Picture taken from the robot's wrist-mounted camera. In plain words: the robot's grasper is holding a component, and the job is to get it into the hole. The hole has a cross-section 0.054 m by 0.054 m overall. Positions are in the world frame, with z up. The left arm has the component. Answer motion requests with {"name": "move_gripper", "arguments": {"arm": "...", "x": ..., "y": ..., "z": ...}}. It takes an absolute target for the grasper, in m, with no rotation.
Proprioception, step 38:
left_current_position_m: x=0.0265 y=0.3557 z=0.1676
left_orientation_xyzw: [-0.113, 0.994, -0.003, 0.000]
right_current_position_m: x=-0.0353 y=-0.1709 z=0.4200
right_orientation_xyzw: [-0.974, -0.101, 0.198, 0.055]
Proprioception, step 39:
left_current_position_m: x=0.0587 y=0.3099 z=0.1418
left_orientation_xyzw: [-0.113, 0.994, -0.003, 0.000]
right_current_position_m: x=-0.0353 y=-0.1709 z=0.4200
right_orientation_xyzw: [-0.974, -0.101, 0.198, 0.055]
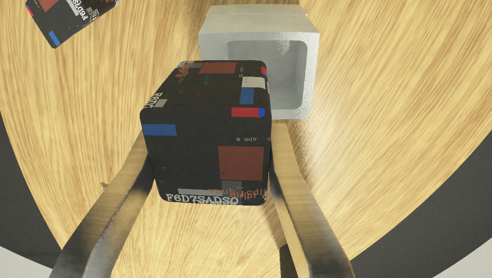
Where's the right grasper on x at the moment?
-0.0353
